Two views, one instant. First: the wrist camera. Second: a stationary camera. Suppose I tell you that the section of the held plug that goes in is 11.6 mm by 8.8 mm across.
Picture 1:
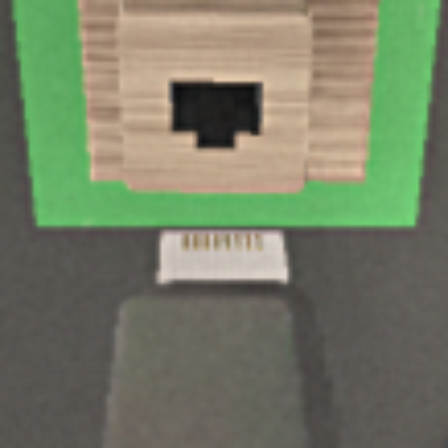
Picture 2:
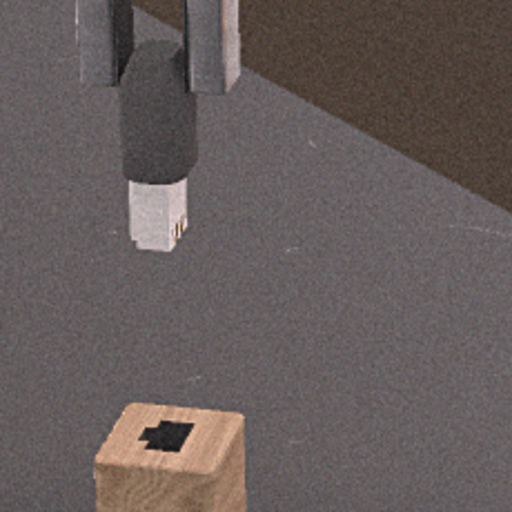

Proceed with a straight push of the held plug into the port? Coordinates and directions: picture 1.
Yes. It's lined up and straight, so guide it straight in.
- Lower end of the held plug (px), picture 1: (221, 261)
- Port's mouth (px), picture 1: (216, 108)
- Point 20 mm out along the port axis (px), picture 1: (218, 167)
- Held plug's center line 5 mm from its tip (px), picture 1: (222, 286)
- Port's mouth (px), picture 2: (169, 436)
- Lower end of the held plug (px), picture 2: (162, 238)
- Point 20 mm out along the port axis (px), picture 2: (166, 347)
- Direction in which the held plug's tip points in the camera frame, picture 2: [-0.02, 0.91, 0.41]
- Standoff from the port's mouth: 43.7 mm
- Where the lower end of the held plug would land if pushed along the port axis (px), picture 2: (169, 436)
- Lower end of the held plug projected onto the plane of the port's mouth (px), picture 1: (215, 108)
